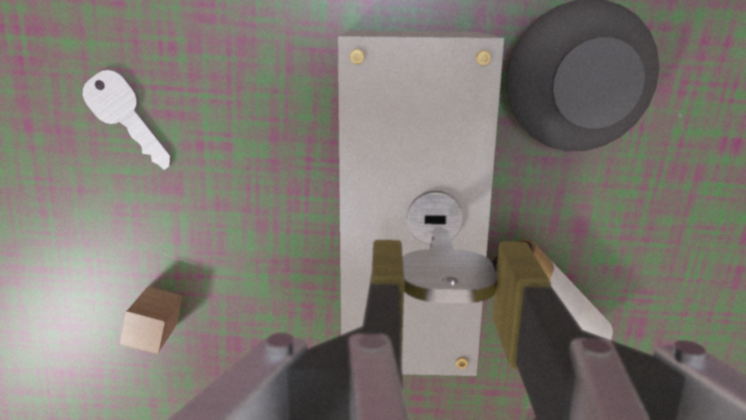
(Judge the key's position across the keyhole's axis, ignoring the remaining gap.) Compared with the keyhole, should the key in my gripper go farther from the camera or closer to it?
It should go closer to the camera.
